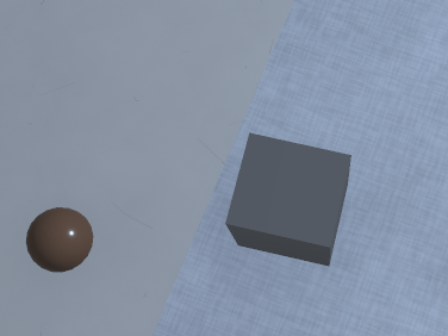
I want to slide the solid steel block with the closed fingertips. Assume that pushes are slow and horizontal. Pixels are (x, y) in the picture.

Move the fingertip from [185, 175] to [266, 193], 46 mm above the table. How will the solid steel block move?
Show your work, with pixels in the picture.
In the picture, it goes mostly right.
The center of mass is at [291, 203]. Projected to the push's height, it's at [290, 199].
The push's line passes through the center of mass.
Pushing right, through the center of mass, slides it with almost no turn.
Answer: It slides along with almost no turn.
